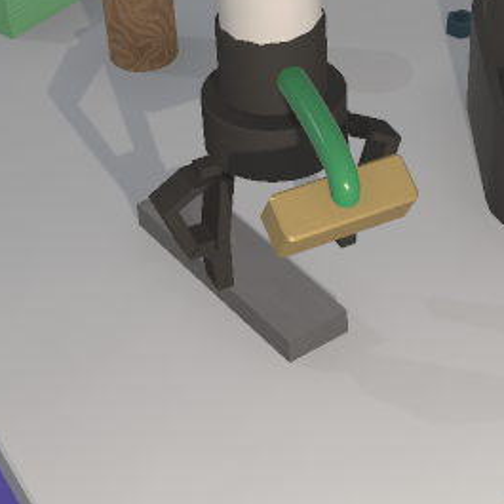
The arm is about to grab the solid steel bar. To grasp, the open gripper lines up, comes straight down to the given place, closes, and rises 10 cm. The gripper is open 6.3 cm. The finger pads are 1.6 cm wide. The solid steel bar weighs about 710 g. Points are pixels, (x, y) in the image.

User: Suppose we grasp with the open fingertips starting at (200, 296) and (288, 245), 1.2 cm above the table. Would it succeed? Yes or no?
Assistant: Yes
